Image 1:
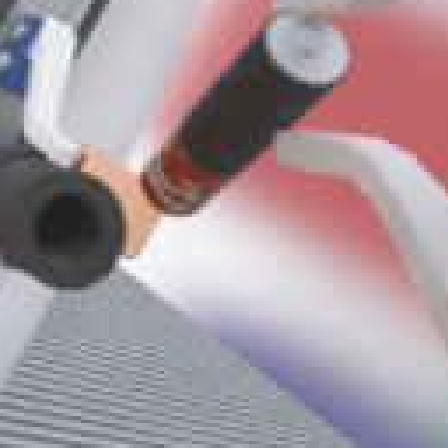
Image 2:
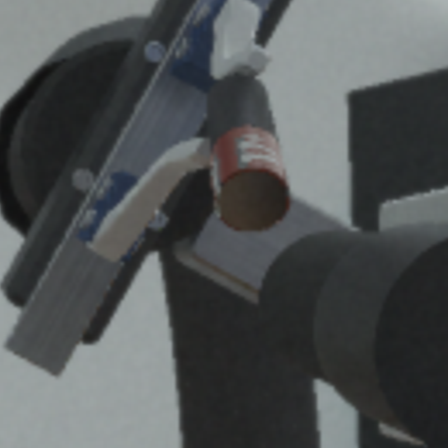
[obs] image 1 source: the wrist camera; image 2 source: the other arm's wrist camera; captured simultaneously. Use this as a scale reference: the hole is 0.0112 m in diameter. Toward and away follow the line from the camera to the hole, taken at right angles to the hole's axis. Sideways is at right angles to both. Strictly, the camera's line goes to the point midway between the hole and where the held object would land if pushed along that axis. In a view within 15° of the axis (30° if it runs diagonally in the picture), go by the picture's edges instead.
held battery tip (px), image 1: (173, 185)
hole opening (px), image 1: (68, 230)
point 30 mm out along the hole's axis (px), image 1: (136, 264)
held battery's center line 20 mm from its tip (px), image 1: (225, 131)
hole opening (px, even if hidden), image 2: (332, 304)
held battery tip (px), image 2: (252, 201)
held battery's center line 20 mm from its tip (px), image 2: (244, 150)
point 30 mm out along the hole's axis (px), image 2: (255, 285)
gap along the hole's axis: 12.5 mm
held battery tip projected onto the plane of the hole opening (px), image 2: (284, 202)
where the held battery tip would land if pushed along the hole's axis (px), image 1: (142, 177)
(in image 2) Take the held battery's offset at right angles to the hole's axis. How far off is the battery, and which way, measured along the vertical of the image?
12.4 mm toward the top
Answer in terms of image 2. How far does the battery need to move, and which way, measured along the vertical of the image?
12.4 mm toward the bottom
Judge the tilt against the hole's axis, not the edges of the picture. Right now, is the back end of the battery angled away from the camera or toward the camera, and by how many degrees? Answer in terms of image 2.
Away from the camera, 10 degrees
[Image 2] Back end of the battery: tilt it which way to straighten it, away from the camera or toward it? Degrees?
Toward the camera, 10°
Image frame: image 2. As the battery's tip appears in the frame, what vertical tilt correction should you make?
Tip tilted up
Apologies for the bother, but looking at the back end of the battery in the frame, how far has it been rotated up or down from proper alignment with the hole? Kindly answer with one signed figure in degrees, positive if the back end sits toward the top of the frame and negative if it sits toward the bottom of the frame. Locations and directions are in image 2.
+26°
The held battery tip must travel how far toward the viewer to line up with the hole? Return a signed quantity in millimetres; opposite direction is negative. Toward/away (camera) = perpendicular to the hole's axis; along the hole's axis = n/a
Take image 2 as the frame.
-8.6
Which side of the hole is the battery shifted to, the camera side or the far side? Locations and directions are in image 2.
The camera side, 8.6 mm.
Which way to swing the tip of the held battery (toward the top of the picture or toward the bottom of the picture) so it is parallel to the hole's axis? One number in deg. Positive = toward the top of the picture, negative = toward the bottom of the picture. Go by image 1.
26
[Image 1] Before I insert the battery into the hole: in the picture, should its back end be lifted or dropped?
Dropped
